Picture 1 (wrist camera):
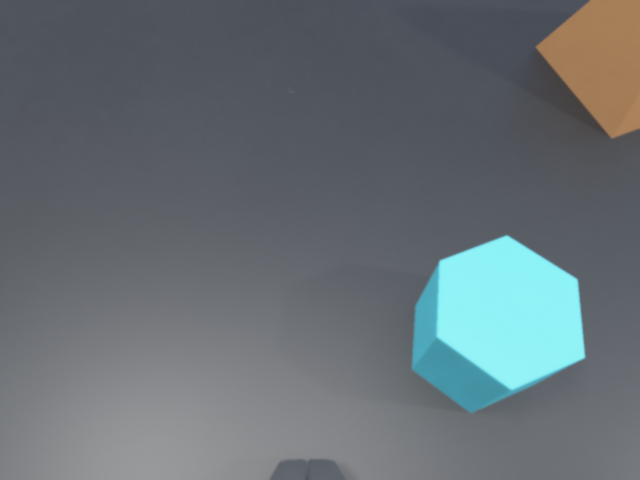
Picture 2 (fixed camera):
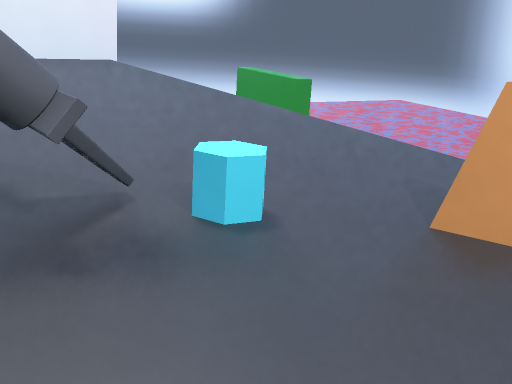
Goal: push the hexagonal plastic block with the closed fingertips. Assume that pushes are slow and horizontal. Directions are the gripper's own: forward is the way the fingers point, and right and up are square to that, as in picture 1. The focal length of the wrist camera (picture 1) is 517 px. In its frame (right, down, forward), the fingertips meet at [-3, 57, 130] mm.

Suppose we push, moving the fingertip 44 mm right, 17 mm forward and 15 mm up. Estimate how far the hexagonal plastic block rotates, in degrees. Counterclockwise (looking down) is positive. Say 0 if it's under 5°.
21

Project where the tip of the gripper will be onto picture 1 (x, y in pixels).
[467, 373]

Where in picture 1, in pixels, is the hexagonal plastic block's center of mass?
[488, 328]

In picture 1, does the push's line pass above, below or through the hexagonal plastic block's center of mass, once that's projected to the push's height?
Below it
